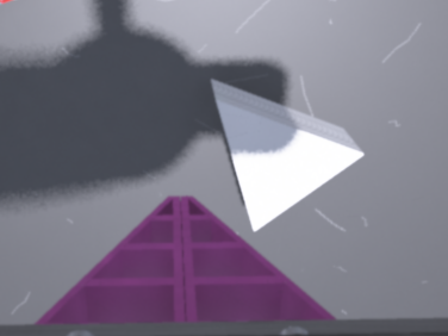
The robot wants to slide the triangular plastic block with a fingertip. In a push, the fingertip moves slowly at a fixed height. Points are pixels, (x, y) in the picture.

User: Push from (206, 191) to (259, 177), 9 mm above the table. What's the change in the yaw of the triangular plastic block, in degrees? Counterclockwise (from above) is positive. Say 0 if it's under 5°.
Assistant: 31
